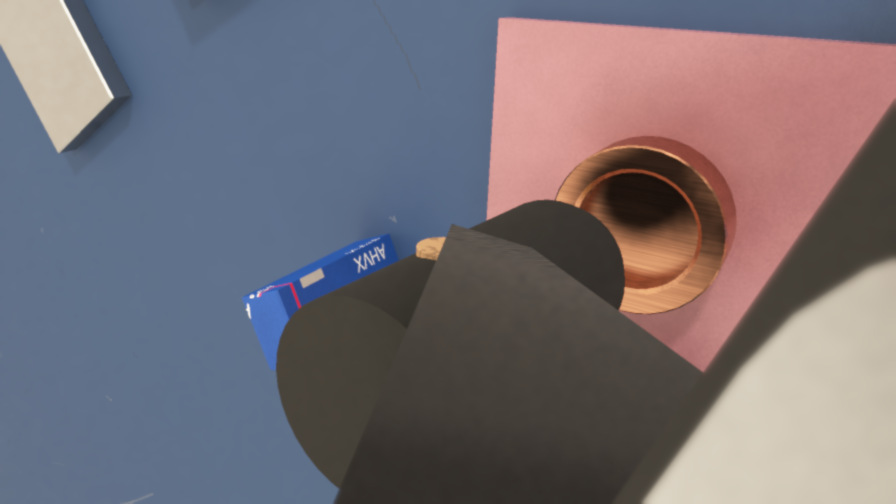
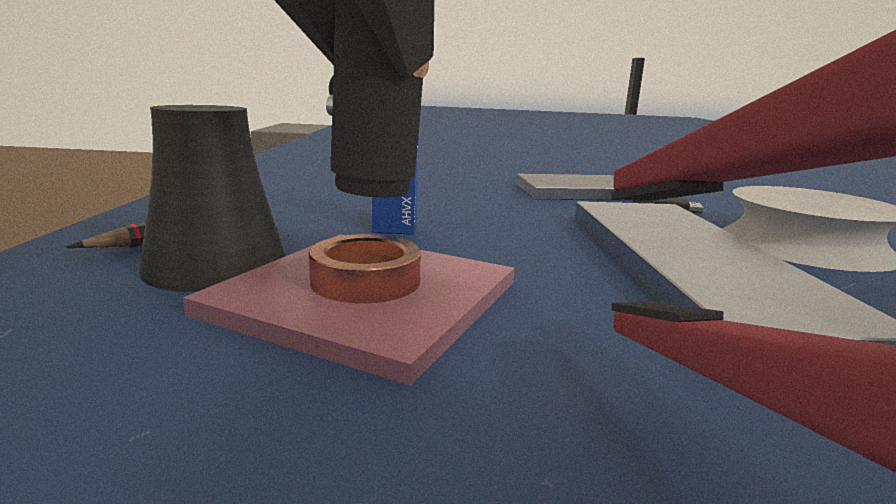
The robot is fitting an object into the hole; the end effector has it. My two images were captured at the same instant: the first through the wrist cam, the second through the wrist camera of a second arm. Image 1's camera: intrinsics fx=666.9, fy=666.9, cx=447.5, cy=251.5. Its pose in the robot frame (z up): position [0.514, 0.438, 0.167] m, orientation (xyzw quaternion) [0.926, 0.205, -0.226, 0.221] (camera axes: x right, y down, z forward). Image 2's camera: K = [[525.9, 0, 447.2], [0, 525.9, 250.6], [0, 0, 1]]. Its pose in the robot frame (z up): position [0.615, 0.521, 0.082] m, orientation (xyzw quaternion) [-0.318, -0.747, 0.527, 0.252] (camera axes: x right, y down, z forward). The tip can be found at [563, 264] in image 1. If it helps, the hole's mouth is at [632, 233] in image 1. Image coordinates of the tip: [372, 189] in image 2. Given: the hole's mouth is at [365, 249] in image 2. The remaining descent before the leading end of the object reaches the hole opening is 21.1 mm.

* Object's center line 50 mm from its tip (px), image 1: [435, 354]
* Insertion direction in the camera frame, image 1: [0.51, -0.32, 0.80]
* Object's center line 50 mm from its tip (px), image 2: [380, 47]
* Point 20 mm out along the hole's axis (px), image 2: [365, 197]
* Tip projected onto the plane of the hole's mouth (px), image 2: [372, 242]
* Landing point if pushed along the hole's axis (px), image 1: [596, 235]

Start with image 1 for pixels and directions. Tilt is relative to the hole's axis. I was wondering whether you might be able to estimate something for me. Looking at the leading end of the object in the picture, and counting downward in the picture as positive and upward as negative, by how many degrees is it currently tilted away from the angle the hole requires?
+3°

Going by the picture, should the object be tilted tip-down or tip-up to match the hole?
tip-up

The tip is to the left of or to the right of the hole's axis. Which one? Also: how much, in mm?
Left, 8.7 mm

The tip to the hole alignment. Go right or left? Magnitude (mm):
Right, 8.7 mm

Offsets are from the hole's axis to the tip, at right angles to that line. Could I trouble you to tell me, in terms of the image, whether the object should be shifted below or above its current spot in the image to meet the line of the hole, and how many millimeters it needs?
Above, 2.2 mm
